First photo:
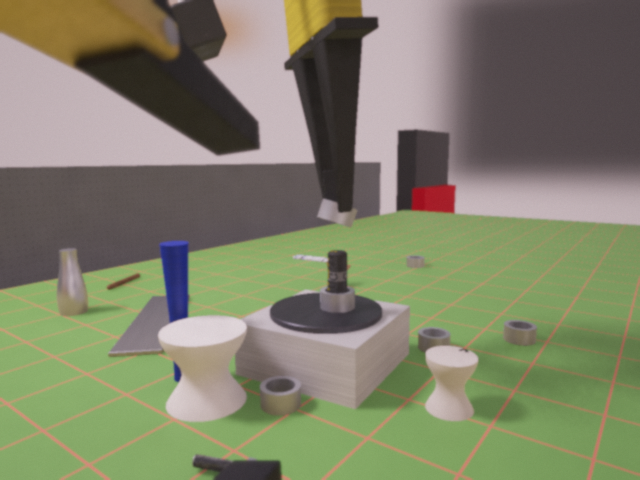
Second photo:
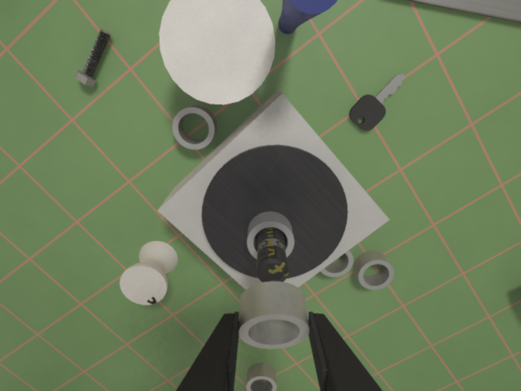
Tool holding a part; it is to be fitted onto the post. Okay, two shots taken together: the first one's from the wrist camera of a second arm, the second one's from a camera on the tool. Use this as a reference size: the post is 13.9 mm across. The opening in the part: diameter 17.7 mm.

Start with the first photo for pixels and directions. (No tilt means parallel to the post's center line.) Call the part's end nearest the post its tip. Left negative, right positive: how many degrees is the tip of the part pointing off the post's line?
-18.3°
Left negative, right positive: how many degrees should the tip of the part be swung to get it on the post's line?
18.3°
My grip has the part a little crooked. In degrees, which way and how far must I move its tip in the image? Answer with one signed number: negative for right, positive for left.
-18.3°
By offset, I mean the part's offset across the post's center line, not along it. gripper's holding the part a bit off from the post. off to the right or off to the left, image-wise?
to the left
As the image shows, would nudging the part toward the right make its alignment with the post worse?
No
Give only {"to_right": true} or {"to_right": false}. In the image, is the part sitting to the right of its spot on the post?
{"to_right": false}
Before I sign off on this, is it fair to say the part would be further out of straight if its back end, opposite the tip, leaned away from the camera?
Yes
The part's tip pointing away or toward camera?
toward
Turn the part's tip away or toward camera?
away
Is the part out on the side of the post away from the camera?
No
